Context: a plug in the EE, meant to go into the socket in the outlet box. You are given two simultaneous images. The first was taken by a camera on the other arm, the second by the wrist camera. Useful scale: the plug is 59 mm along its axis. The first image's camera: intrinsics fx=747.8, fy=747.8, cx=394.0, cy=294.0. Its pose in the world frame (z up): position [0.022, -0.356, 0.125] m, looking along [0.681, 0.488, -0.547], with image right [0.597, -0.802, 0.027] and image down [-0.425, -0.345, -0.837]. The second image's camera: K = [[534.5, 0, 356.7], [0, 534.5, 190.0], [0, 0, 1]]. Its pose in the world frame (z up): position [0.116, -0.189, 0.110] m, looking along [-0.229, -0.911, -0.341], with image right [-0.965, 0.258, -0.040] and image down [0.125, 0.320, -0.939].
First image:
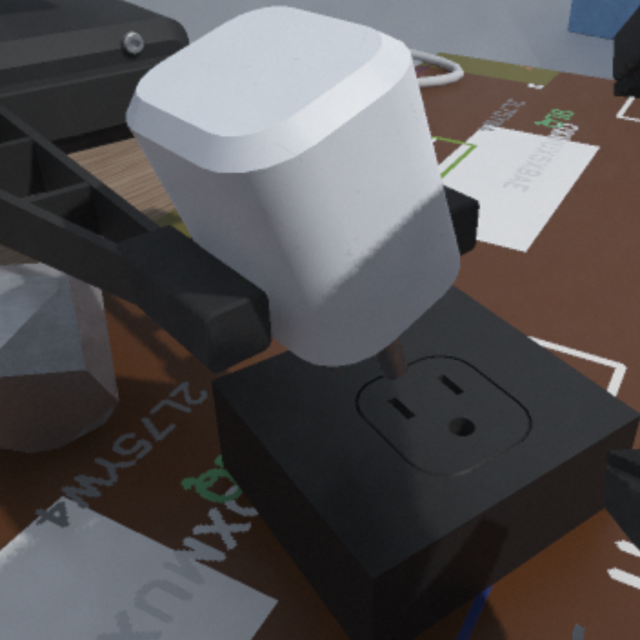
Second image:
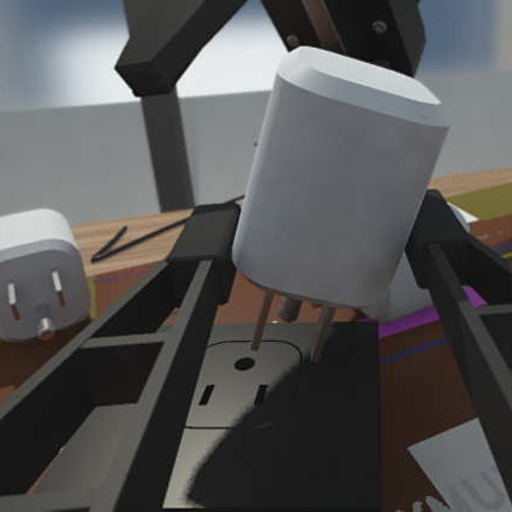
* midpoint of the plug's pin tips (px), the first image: (373, 356)
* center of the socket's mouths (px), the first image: (442, 410)
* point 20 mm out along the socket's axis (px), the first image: (449, 328)
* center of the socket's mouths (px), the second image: (239, 379)
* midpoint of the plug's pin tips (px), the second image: (285, 333)
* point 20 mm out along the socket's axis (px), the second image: (228, 308)
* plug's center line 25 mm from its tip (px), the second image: (316, 234)
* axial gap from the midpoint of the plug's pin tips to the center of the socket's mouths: 16 mm
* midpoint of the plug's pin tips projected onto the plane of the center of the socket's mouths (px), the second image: (291, 393)
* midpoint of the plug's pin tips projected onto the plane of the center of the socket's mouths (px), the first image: (372, 423)
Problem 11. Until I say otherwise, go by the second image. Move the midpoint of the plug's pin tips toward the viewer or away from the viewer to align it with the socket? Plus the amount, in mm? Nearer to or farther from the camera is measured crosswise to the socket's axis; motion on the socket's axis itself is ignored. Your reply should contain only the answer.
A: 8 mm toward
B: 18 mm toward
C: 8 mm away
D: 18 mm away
C
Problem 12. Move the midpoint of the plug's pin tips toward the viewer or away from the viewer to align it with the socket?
away
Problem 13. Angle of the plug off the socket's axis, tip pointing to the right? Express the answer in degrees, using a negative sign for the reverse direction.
-19
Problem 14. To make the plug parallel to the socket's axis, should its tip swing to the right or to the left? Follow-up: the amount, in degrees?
19 deg right
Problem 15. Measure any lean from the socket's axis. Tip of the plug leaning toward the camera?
No
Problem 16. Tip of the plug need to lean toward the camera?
Yes
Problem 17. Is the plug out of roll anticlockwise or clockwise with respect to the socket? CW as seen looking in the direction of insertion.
anticlockwise
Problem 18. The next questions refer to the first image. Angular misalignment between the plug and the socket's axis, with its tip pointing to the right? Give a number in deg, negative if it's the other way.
+15
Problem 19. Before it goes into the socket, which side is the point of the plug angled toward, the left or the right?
It's angled toward the right.
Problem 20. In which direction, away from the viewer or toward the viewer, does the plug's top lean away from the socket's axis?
toward
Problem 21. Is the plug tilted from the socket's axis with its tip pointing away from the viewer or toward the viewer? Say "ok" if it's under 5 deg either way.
away
